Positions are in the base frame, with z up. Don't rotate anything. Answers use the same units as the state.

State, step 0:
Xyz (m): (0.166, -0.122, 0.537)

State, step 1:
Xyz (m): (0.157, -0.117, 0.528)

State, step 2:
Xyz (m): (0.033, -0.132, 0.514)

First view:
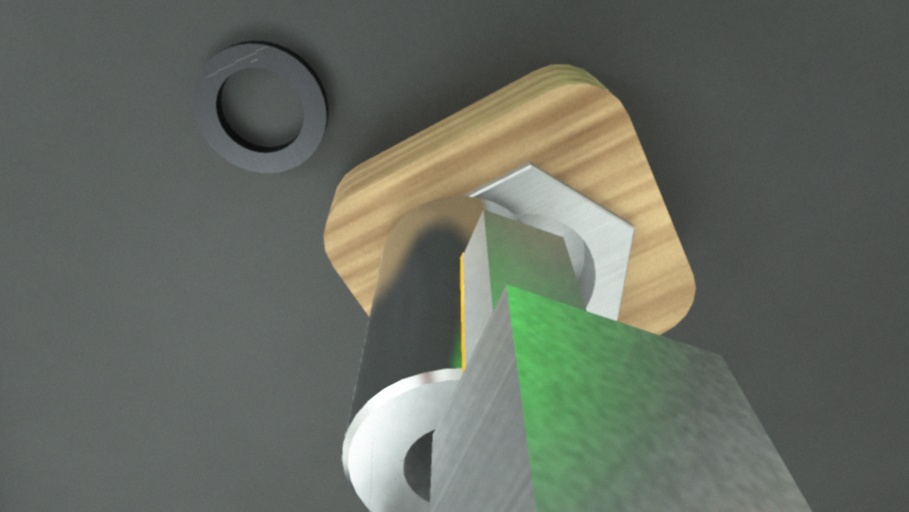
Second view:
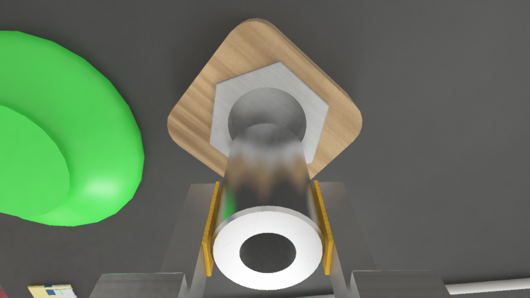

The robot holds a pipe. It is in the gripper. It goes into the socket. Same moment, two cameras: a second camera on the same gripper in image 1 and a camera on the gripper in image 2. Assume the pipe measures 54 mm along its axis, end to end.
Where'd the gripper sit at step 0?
(0.166, -0.122, 0.537)

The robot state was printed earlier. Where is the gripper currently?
(0.033, -0.132, 0.514)
